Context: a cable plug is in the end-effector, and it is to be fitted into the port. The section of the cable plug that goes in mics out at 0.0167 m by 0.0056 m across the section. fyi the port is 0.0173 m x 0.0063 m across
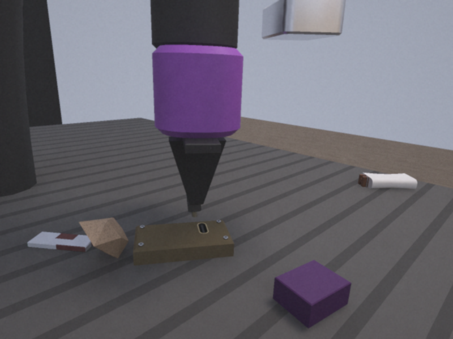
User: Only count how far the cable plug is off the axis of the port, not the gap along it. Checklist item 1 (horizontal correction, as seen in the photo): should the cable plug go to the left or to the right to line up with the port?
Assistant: Right
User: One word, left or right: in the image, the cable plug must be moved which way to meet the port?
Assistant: right
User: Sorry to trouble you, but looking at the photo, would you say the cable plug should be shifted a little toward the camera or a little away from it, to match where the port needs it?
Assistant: toward
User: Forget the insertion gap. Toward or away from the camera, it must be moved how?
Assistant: Toward the camera
